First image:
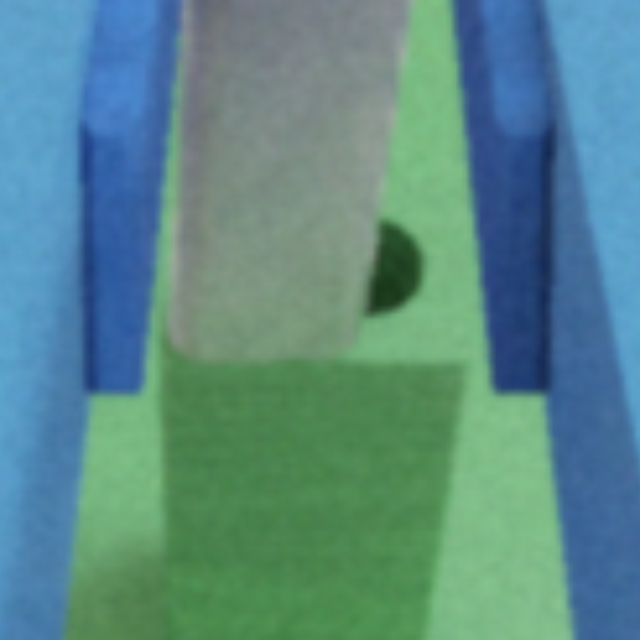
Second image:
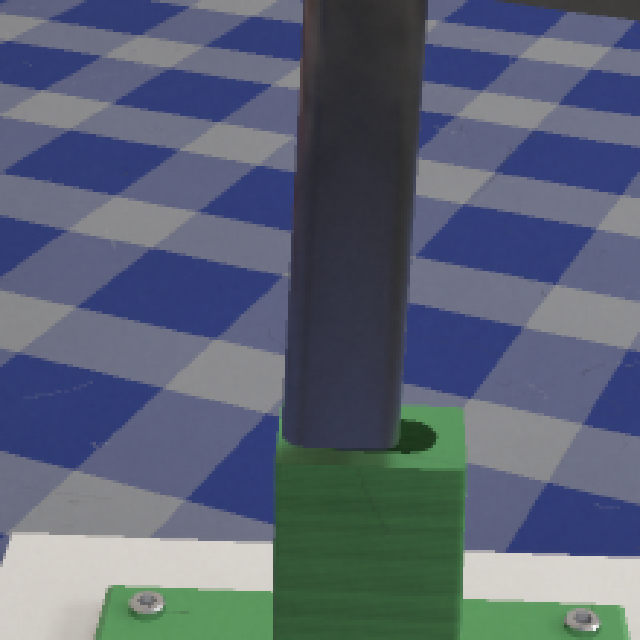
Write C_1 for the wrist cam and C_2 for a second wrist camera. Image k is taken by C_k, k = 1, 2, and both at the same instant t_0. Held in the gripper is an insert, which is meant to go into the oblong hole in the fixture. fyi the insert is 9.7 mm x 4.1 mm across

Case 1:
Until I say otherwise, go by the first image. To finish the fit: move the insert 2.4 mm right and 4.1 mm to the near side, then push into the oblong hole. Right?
No. That move goes the wrong way. Turn the insert 3° clockwise, as seen from its upper end. Shift the insert 2.4 mm right and 4.1 mm to the far side. Then push it straight in.
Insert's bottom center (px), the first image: x=265, y=322
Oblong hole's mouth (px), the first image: x=316, y=265
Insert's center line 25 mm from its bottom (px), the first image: x=291, y=67
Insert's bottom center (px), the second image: x=340, y=436
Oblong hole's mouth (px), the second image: x=371, y=434
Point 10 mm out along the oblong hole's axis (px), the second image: x=374, y=326
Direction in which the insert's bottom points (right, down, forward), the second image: [-0.05, 0.97, 0.22]
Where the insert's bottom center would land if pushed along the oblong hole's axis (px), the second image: x=340, y=458
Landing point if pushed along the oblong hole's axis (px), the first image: x=264, y=339
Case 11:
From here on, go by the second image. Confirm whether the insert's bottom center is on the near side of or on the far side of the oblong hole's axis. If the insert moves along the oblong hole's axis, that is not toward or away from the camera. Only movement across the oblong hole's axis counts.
Near side
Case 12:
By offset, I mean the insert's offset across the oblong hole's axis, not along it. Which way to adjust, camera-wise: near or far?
Far.
